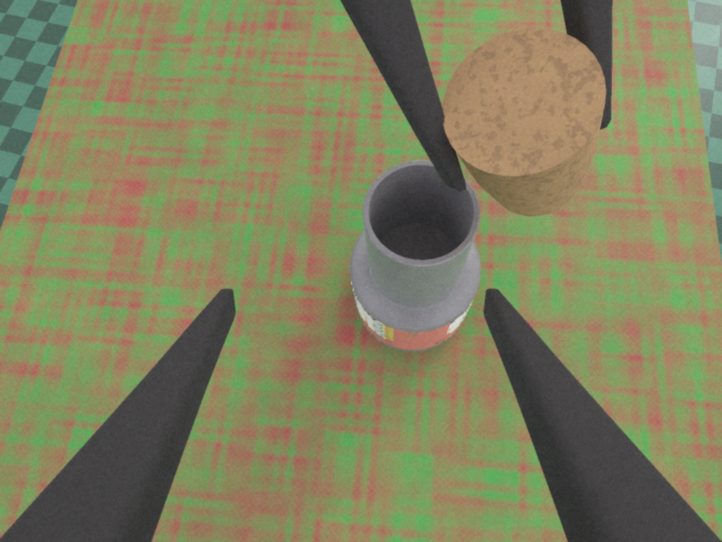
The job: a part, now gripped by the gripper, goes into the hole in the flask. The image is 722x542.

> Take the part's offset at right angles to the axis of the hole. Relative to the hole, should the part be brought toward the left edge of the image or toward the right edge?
It should be brought toward the left edge.
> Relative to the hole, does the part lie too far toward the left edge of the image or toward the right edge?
It lies too far toward the right edge.
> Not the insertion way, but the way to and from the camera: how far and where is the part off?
15 mm too far from the camera
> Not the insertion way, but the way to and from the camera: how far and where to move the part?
15 mm closer to the camera
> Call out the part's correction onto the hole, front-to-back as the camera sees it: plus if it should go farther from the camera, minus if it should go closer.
-15 mm
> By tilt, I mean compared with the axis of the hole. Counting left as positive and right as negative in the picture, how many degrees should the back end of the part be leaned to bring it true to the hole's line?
-14.5°
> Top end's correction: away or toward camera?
away
